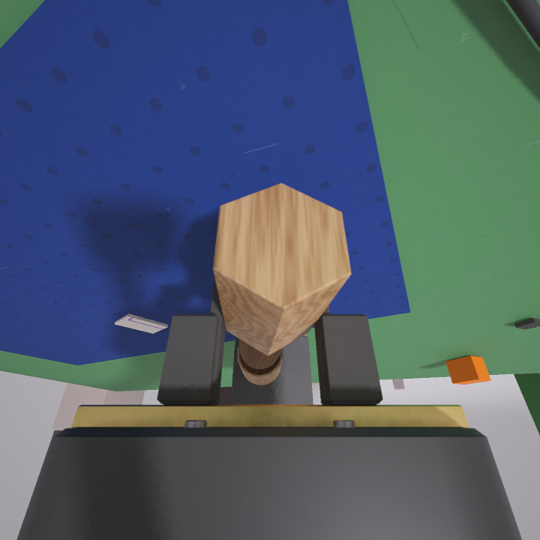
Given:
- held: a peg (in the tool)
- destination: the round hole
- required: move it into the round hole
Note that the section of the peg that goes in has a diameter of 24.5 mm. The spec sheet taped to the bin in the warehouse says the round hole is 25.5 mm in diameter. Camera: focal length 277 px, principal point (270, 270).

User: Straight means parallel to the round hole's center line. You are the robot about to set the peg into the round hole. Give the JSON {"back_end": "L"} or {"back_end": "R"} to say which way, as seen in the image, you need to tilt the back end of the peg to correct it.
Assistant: {"back_end": "L"}
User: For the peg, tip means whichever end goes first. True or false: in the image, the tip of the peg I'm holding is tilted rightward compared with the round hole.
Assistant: False
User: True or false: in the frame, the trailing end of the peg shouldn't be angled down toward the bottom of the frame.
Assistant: True
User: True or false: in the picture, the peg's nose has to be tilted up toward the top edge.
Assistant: False
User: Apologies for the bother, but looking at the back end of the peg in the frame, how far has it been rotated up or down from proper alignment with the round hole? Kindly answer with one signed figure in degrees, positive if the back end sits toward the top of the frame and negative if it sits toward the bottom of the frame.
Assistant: -3°
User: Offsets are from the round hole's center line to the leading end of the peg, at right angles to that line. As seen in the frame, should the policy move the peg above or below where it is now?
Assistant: Below
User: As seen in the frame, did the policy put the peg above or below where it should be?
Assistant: Above
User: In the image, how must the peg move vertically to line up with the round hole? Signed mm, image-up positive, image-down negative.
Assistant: -2.3 mm
